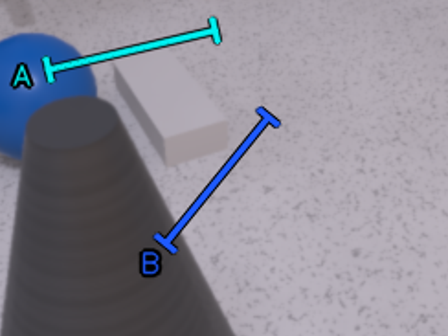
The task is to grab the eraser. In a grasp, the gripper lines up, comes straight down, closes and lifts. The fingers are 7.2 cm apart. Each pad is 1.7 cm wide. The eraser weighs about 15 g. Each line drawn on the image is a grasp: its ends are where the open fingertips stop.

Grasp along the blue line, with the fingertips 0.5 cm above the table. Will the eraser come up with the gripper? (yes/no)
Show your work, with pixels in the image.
Open fingertips: (165, 243) and (268, 117)
Way in: clear.
The fingers overlap it by 0.8 cm from their tips.
They only catch its edge, so the first finger pushes it aside.
Answer: no
